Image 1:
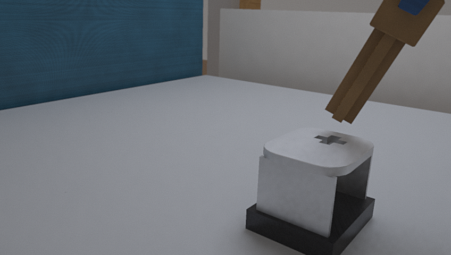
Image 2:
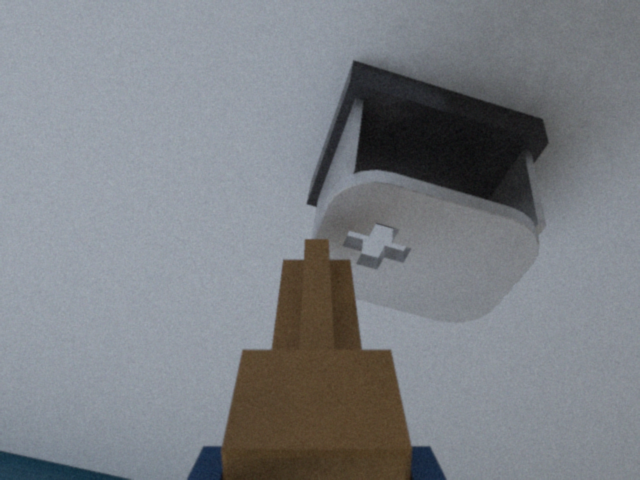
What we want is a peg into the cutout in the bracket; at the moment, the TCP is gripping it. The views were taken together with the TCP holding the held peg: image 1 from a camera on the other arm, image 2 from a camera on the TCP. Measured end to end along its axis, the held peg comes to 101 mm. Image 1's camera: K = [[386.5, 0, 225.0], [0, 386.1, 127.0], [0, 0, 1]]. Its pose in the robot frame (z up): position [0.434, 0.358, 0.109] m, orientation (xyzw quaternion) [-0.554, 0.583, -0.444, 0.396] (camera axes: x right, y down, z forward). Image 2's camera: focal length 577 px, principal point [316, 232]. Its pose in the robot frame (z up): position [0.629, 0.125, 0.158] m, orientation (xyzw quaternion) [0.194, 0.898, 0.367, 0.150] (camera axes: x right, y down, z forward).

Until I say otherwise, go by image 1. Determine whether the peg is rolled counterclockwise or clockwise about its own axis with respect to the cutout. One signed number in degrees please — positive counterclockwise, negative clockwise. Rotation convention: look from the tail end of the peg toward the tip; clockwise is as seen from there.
16

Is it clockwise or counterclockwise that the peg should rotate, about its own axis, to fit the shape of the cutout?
clockwise

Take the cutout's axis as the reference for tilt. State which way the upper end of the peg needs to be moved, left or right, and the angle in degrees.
Left, 23 degrees

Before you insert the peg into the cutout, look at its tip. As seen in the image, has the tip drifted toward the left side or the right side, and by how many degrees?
The left side, 23 degrees

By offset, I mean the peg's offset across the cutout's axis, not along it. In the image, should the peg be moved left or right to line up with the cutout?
Left

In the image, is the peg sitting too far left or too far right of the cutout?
Right

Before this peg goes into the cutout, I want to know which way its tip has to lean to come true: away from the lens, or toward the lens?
Toward the lens

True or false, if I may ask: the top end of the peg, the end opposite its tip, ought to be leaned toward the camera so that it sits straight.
False

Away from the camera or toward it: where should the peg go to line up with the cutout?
Toward it

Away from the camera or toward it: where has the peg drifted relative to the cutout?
Away from it

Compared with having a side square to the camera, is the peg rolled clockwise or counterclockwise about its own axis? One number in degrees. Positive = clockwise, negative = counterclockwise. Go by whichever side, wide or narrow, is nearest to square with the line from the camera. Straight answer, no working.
-3
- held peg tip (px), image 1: [338, 115]
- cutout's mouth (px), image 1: [330, 139]
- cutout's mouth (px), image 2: [376, 247]
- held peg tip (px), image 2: [316, 270]
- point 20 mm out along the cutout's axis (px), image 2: [373, 292]
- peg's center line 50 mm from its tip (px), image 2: [316, 355]
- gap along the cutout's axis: 14.4 mm
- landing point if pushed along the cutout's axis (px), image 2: [321, 238]
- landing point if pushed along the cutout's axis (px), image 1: [336, 133]

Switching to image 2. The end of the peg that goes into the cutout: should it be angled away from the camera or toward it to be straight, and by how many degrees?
Toward the camera, 25°
